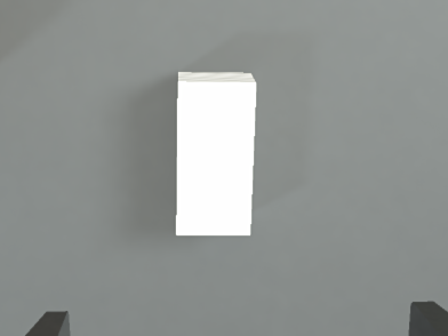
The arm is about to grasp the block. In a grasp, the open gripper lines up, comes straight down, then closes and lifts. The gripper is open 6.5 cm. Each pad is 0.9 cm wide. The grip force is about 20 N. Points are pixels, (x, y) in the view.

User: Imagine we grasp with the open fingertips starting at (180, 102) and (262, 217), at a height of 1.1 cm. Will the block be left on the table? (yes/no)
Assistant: yes
